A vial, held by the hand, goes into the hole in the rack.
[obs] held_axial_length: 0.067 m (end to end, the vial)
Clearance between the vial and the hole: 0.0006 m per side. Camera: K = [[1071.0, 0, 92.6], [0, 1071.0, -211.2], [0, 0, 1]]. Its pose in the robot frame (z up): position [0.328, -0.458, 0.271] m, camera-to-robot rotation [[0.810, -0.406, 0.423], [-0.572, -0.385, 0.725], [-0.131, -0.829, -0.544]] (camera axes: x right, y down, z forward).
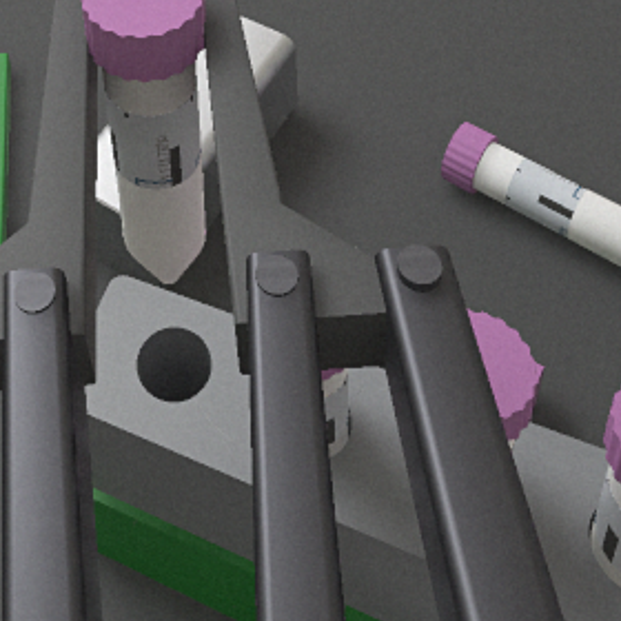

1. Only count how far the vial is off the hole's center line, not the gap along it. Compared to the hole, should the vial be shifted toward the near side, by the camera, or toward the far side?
Toward the far side, 5.4 mm.
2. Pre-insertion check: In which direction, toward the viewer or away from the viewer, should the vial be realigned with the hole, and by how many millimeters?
Away from the viewer, 5.4 mm
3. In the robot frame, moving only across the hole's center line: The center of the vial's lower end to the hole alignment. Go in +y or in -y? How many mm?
+y, 5.5 mm
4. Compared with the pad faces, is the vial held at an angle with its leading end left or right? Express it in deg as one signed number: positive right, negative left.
-2
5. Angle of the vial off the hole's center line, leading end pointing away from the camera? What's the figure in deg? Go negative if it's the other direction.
0
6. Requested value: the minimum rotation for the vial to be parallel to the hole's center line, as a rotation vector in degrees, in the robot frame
[-1, -2, 0]
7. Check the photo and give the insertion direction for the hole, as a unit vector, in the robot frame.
[0.00, 0.00, -1.00]
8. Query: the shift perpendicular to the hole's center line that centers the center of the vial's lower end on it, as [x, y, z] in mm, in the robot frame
[1.2, 5.5, 0.0]
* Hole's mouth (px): (173, 363)
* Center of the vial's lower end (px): (168, 275)
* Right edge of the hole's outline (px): (211, 357)
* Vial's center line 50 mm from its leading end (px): (150, 77)
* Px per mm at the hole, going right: 5.1
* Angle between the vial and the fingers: 90°
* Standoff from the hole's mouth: 37.9 mm
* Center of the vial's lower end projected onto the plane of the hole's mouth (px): (186, 389)
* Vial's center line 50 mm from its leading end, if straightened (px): (137, 77)
